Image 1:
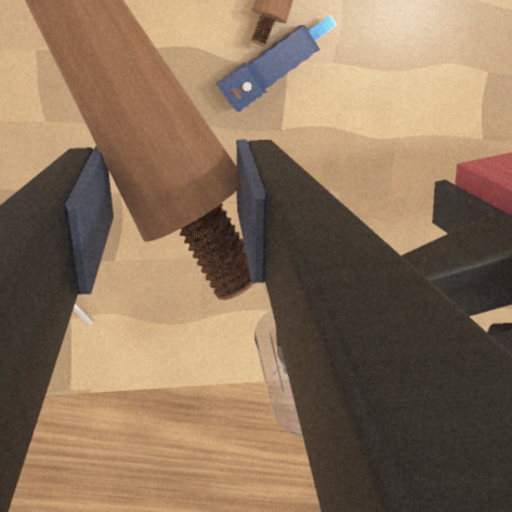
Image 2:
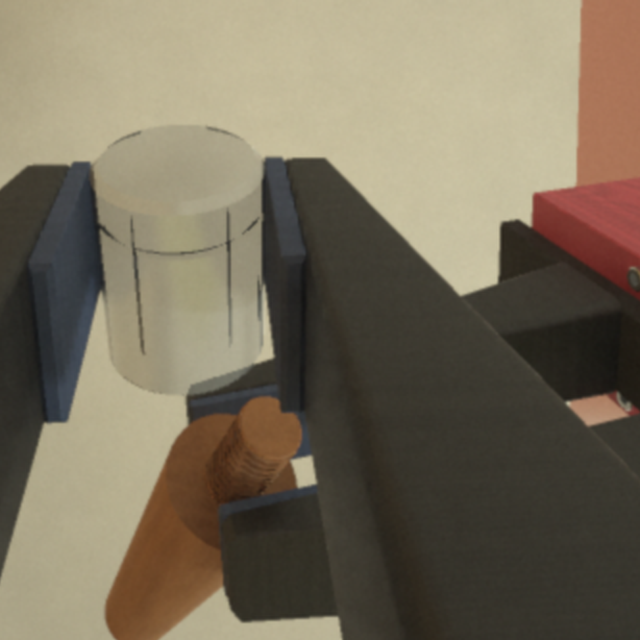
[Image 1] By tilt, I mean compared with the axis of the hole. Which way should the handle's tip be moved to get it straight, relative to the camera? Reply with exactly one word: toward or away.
away
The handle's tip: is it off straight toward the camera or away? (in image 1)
Toward, by 17°.
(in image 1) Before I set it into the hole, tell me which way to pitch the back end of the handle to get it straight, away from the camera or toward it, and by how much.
Toward the camera by 17°
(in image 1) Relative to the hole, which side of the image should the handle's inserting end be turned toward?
Left
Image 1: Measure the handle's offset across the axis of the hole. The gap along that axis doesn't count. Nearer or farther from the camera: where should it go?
farther
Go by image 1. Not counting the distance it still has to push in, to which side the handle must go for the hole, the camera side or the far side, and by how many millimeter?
To the far side, 13.0 mm.
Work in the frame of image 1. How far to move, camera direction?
13.0 mm away from the camera.
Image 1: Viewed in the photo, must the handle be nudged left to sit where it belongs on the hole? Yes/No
No
